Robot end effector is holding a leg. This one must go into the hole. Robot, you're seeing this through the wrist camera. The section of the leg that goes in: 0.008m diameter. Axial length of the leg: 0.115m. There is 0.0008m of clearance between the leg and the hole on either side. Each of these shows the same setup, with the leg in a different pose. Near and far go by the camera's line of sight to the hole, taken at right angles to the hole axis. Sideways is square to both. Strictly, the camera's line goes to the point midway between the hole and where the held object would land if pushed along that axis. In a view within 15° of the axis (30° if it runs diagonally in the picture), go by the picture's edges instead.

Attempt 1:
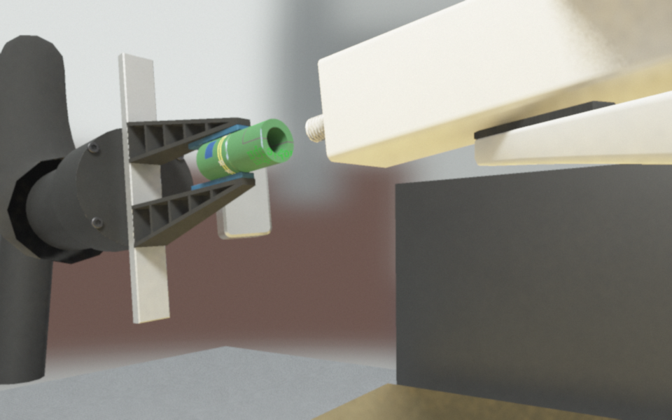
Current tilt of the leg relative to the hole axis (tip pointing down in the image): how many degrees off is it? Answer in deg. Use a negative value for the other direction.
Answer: 0
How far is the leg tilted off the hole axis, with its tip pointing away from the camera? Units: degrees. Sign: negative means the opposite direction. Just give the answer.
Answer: 0
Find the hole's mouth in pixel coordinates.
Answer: (277, 140)

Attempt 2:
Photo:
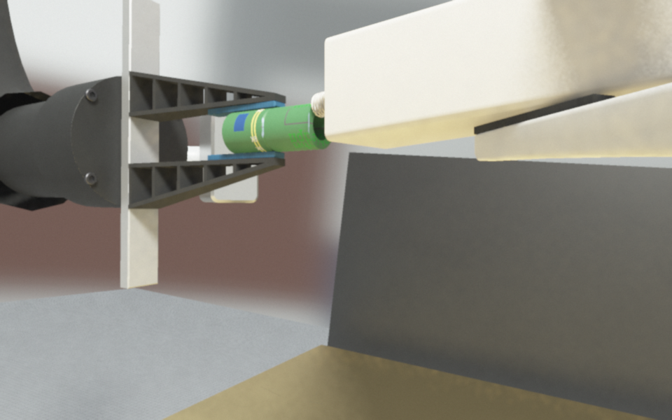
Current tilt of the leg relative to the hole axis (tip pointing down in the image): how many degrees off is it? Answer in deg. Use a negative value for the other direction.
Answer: 3
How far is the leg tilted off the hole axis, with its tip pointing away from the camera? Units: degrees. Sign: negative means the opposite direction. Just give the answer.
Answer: 12
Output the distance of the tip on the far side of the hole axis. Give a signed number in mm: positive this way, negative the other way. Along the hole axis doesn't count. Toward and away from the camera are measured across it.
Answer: -1.9
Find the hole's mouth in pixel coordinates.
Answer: (321, 126)

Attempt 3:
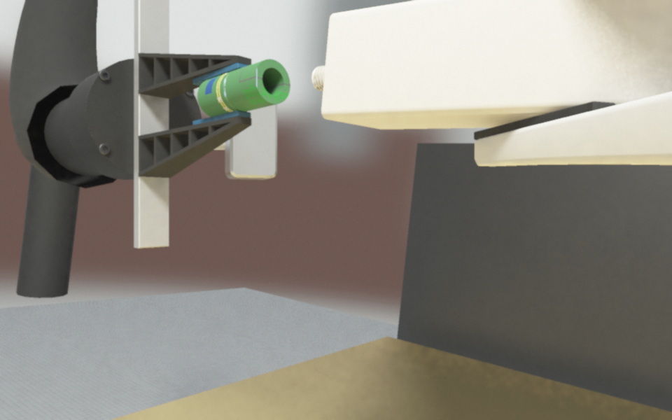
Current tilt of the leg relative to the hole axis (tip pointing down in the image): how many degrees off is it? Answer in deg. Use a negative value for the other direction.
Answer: -7
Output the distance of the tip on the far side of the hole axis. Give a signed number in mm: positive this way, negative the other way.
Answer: 3.0
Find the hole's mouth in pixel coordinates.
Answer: (273, 81)

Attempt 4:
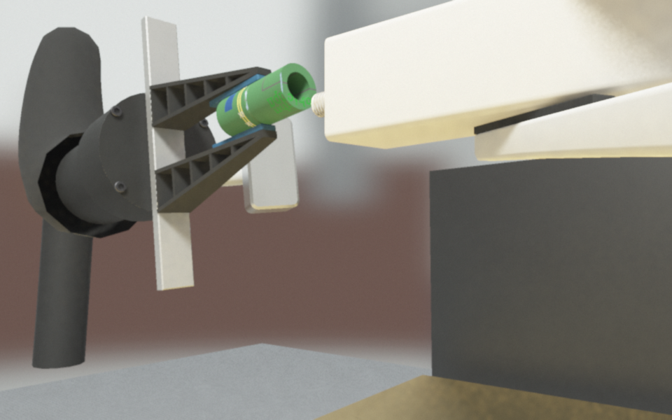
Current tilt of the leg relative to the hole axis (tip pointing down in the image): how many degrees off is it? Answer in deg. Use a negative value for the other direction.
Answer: -7
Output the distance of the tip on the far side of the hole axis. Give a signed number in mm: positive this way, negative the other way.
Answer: 2.2
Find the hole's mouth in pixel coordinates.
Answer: (298, 86)

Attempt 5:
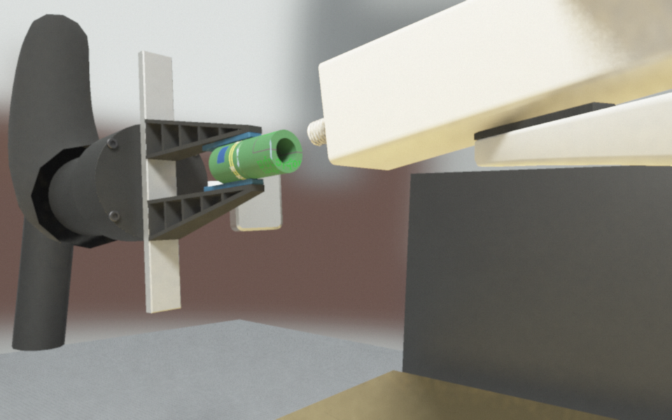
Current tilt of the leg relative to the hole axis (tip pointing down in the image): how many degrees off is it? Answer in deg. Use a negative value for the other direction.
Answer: 4
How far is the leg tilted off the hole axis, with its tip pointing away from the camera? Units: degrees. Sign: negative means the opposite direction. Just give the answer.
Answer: -2
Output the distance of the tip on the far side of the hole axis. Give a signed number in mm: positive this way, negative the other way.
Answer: -3.2
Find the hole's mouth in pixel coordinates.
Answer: (286, 151)

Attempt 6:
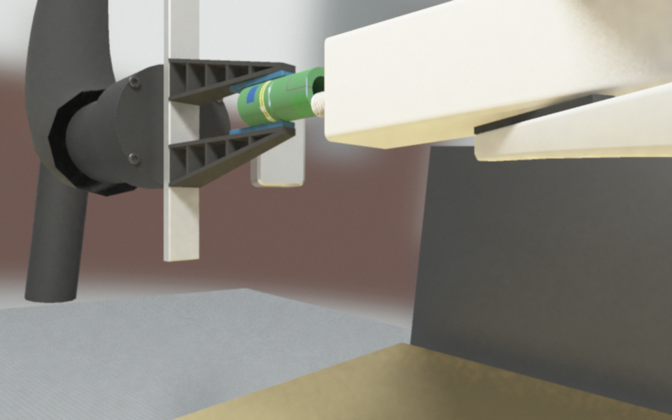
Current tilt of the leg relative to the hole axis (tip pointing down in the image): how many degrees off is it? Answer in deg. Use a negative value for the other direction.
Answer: 0
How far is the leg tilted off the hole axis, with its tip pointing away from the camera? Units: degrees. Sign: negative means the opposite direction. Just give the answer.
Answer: 0
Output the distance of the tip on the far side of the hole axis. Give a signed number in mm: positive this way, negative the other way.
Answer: -3.2
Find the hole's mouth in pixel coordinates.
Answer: (322, 90)

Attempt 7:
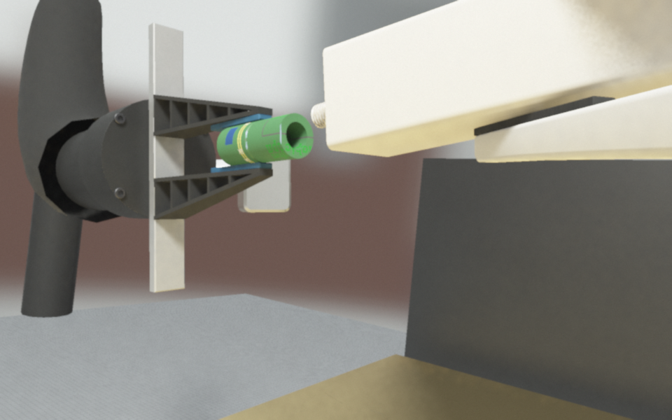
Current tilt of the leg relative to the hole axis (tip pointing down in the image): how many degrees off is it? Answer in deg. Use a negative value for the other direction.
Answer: 3
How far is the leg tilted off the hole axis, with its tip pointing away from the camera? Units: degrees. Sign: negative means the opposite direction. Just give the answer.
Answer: -1
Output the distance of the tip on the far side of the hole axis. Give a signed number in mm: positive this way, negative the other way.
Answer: 1.6
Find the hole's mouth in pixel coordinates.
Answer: (296, 135)

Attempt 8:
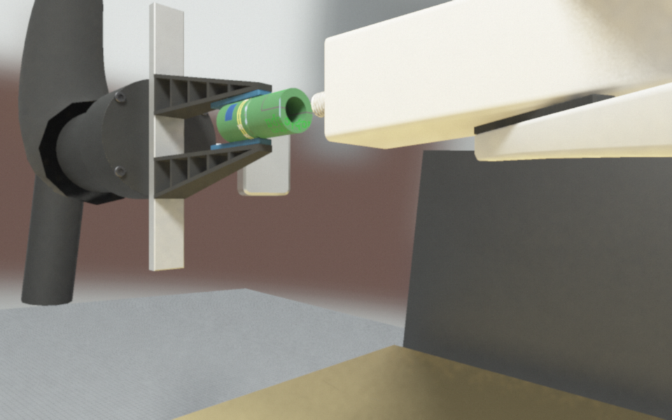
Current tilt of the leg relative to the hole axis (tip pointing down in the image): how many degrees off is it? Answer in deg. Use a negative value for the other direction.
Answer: 0
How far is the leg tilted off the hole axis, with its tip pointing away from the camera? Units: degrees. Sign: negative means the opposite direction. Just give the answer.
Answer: 0
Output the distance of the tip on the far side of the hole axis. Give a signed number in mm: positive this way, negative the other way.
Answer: 0.0
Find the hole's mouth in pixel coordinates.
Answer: (296, 110)
